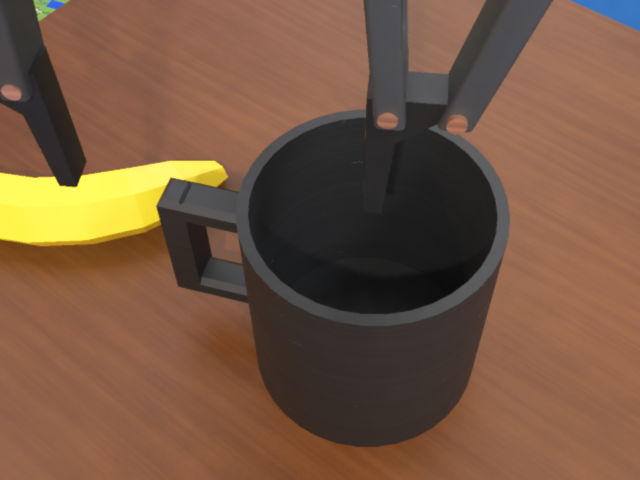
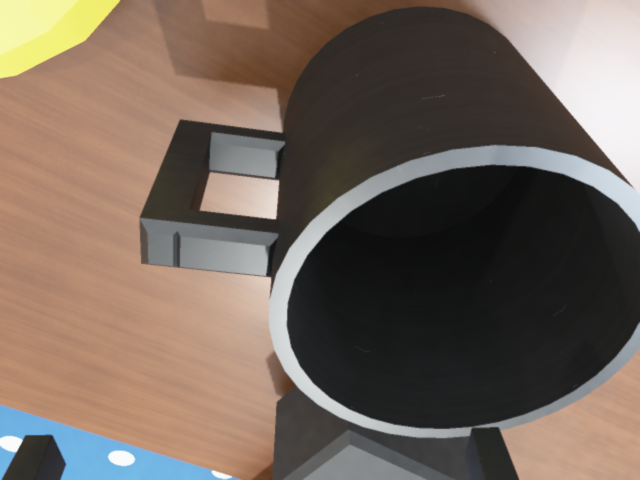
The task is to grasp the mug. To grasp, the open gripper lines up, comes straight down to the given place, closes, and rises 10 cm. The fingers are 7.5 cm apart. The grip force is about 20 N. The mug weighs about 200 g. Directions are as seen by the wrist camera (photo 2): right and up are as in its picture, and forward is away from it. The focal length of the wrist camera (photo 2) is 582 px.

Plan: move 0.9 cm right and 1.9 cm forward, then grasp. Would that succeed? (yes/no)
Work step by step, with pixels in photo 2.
Open fingertips: [141, 420] and [488, 414]
Their height above the table: 8.5 cm
Way in: clear.
Between the pads: nothing. They close 0.5 cm short of it.
Answer: no
